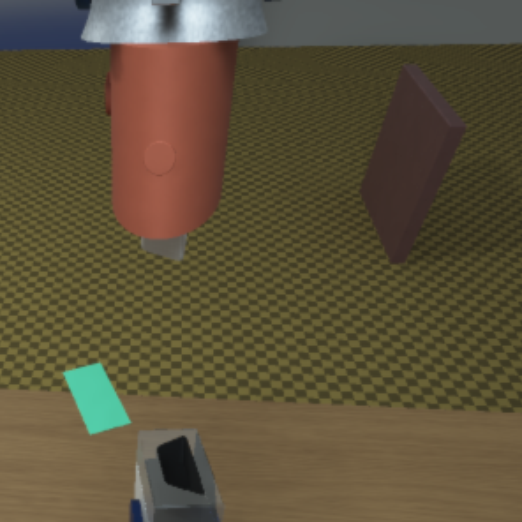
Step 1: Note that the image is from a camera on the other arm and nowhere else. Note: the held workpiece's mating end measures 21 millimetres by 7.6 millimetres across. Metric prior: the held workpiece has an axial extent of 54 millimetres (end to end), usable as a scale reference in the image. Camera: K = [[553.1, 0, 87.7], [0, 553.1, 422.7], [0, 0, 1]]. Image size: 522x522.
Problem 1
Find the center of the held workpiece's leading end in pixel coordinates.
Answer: (165, 236)
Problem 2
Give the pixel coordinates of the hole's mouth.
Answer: (177, 463)
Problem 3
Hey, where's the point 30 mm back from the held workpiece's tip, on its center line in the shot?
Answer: (175, 34)
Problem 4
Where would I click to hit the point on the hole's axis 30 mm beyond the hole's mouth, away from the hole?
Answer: (190, 342)
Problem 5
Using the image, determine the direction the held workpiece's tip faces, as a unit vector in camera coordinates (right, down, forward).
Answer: [0.04, 0.76, 0.65]
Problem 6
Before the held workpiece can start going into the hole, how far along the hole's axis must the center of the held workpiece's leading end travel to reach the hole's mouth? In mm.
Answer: 49 mm
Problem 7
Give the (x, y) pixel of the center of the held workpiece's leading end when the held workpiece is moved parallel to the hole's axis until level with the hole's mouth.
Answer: (150, 453)
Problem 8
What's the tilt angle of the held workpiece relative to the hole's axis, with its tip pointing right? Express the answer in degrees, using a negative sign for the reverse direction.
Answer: 1
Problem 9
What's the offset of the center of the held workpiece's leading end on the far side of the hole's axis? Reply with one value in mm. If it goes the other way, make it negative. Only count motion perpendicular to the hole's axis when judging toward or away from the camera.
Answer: 3
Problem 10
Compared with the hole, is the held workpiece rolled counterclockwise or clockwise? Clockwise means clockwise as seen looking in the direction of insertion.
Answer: Clockwise
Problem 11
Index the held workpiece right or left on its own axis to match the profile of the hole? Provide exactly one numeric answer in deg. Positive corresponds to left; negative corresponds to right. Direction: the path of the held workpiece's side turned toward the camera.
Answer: -13
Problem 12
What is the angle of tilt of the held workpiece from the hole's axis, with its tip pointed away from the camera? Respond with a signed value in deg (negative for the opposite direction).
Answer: 7
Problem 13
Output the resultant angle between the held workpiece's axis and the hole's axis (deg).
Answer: 7°
